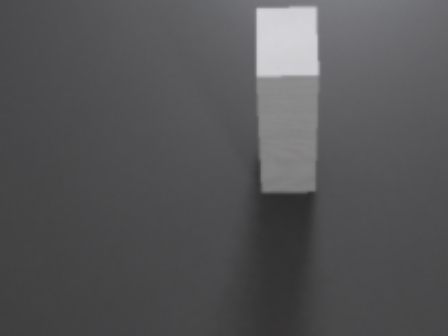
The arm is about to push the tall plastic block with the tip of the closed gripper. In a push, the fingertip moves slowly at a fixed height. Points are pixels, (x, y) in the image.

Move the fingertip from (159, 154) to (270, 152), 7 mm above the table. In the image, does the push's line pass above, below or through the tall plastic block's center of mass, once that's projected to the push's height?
Through it

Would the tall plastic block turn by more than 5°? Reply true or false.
false
